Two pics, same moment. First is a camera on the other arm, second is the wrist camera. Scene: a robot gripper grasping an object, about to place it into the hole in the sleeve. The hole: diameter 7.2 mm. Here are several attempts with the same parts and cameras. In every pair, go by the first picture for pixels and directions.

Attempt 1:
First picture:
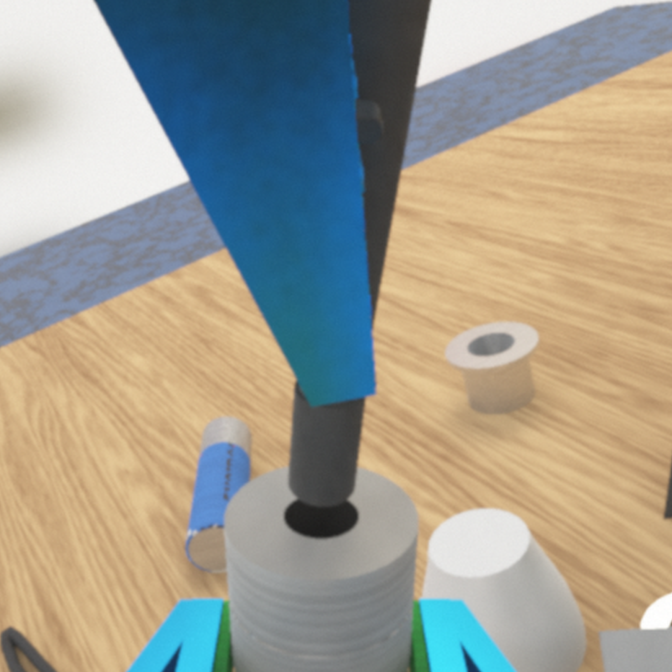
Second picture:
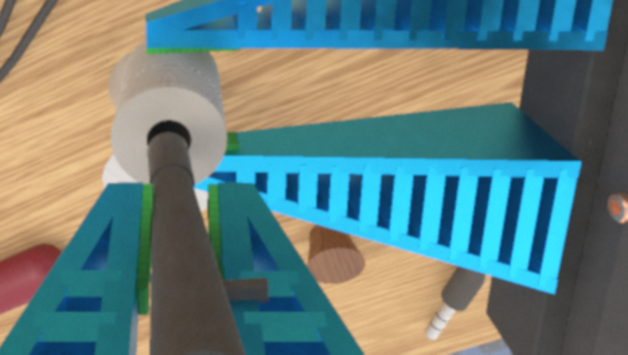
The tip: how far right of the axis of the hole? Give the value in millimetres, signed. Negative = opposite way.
0.0
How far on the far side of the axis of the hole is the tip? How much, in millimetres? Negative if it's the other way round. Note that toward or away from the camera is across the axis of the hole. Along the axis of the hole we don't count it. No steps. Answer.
0.2
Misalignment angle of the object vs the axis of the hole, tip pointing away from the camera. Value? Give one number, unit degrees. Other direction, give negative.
5
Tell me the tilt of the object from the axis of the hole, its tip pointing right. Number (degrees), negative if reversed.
-4

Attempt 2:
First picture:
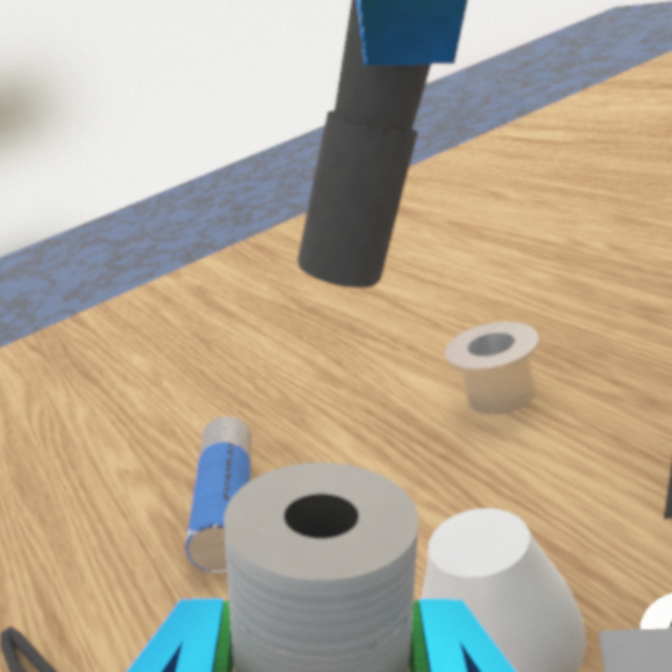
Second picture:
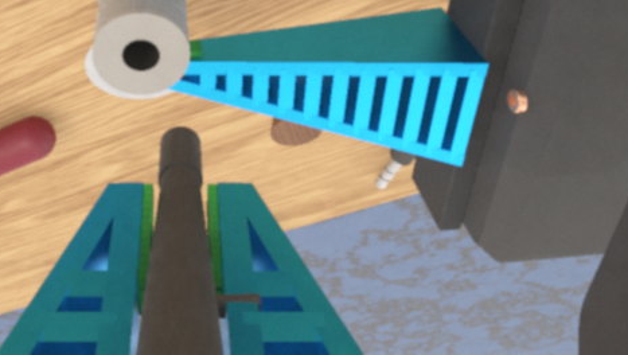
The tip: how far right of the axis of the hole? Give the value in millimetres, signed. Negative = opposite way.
1.3
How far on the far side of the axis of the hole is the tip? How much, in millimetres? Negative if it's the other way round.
-6.5
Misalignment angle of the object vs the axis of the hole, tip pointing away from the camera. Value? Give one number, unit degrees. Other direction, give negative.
-2
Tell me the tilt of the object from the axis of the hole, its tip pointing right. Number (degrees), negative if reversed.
-12

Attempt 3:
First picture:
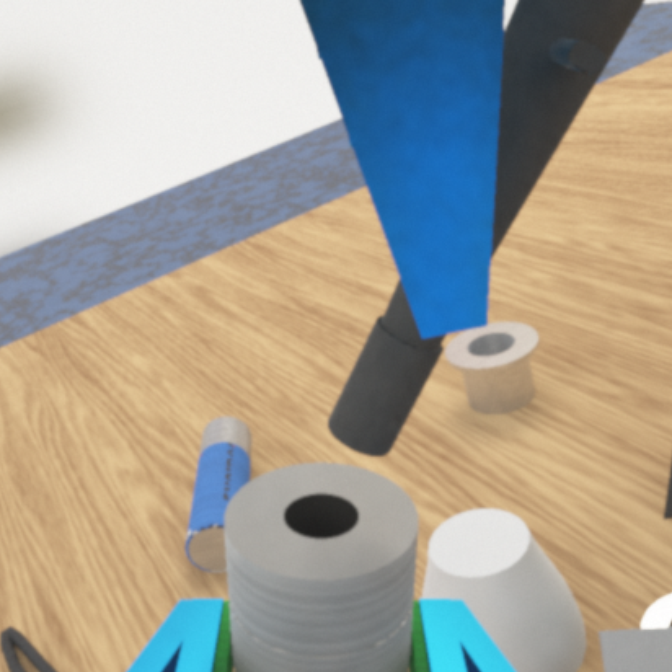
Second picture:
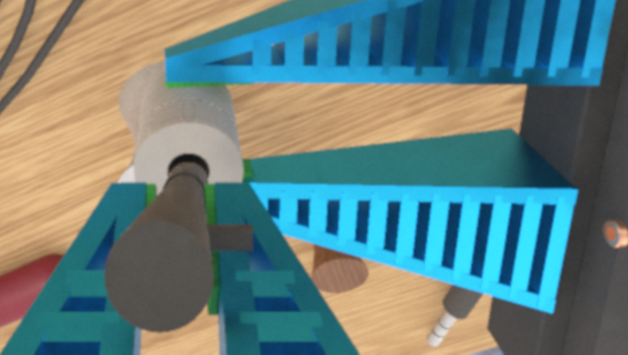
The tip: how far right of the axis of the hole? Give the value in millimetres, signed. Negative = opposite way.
3.3
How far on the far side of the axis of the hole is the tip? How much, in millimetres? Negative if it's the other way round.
0.2
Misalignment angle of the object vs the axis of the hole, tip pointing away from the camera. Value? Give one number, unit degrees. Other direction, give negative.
-4
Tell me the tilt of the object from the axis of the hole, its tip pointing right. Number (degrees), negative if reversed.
-23
